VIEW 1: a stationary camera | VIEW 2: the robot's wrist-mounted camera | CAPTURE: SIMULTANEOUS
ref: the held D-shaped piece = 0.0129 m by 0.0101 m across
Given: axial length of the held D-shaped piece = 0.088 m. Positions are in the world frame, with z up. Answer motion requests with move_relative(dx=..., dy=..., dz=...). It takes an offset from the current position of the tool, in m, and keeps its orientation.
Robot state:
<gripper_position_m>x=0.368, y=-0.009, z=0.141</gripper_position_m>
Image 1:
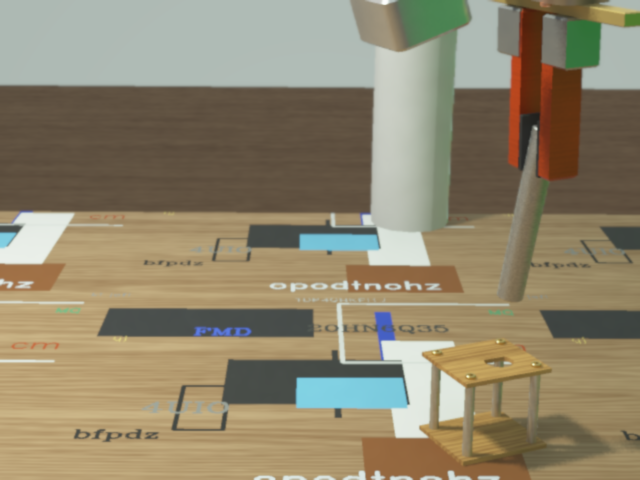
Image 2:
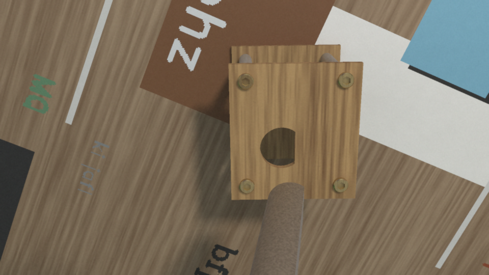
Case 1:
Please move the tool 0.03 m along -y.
move_relative(dx=0.000, dy=-0.030, dz=0.000)
